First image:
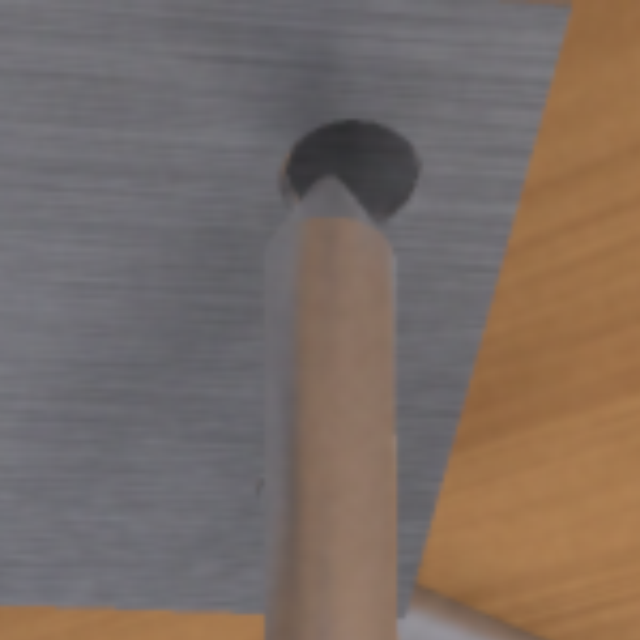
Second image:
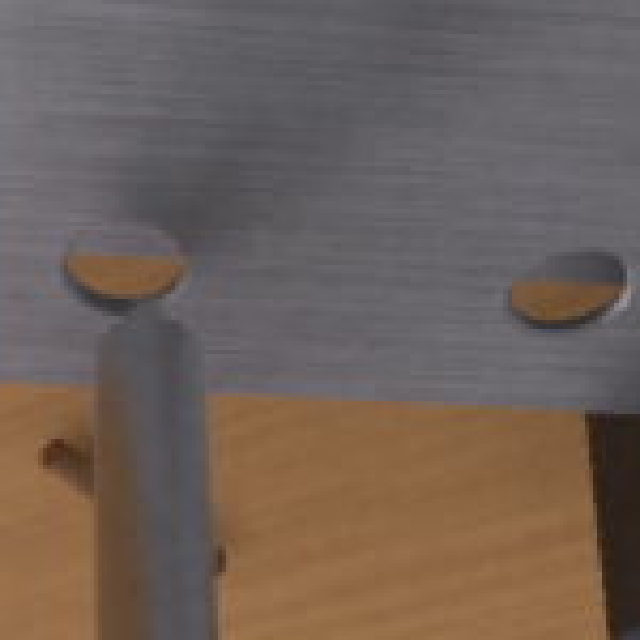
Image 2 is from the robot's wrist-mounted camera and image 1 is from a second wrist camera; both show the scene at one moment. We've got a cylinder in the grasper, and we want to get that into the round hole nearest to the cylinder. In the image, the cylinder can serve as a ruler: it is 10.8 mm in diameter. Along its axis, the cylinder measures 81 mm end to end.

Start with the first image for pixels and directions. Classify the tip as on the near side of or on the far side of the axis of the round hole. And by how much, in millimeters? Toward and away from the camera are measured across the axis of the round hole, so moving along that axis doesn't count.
2.3 mm to the near side
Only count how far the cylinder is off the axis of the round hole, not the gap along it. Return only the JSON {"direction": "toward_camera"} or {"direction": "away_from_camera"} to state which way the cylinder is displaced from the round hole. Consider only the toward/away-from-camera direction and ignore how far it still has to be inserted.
{"direction": "toward_camera"}
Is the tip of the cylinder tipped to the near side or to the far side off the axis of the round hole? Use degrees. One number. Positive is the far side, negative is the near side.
-8
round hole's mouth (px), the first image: (351, 181)
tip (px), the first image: (328, 187)
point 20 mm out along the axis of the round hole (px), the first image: (356, 381)
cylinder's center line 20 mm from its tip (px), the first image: (329, 413)
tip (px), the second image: (146, 311)
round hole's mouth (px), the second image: (125, 271)
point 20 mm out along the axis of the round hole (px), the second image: (127, 453)
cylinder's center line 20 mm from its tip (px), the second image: (152, 473)
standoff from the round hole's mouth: 2.8 mm
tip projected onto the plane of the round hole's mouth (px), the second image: (146, 287)
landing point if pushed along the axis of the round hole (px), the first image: (328, 160)
